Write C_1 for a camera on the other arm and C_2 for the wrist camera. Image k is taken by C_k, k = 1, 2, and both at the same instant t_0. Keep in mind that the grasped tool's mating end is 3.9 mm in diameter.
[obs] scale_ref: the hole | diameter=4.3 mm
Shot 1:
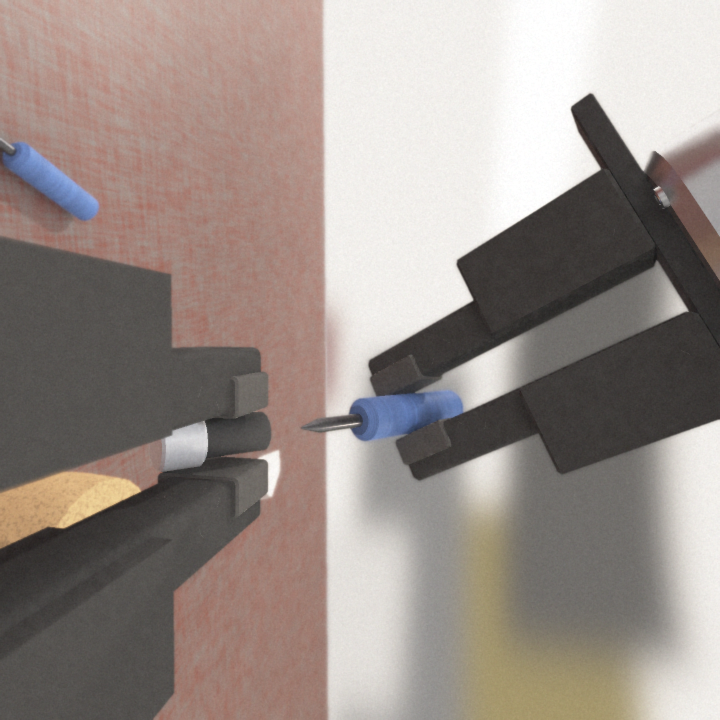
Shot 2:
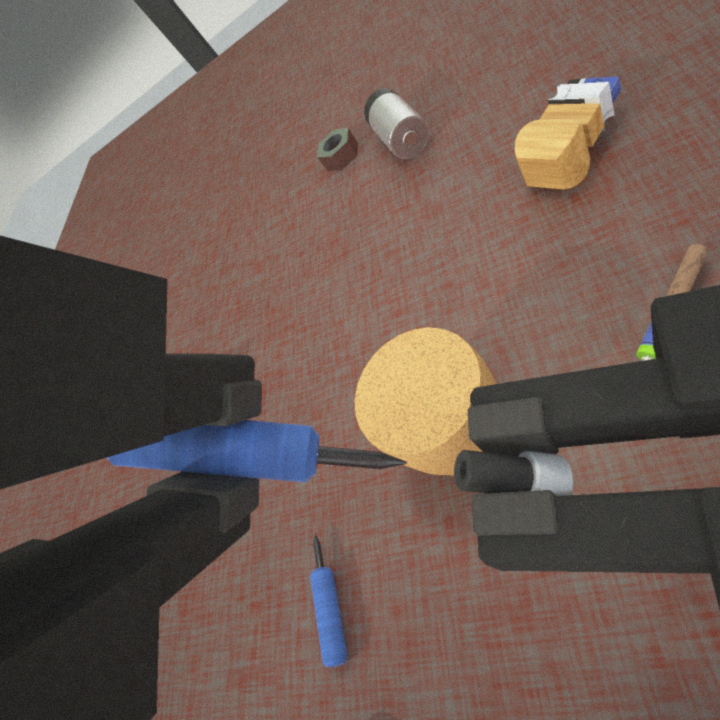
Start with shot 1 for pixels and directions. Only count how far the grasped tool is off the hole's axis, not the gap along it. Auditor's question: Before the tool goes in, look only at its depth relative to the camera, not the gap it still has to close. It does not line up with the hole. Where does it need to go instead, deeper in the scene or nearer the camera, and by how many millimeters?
Nearer the camera, 3.3 mm
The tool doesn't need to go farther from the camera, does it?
No, it doesn't.
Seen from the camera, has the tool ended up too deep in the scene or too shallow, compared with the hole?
Too deep
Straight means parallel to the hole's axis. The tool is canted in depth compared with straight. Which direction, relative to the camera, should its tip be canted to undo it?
Away from the camera
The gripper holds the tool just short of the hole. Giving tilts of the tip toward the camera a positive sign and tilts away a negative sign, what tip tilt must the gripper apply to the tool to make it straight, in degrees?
-8°
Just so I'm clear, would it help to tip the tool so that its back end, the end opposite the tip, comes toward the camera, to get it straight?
Yes
